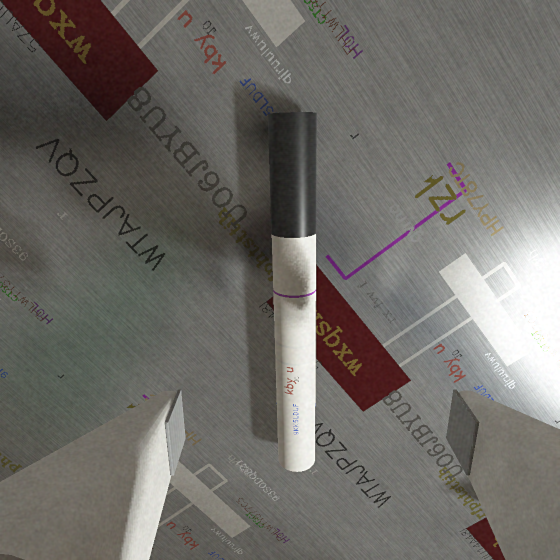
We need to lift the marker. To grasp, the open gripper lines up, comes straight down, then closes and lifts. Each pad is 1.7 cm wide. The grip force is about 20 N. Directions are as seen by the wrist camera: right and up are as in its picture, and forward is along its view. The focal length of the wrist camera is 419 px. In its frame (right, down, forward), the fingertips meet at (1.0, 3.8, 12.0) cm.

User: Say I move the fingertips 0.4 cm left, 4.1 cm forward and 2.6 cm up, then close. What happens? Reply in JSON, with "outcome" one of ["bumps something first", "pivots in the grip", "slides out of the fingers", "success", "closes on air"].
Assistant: {"outcome": "success"}
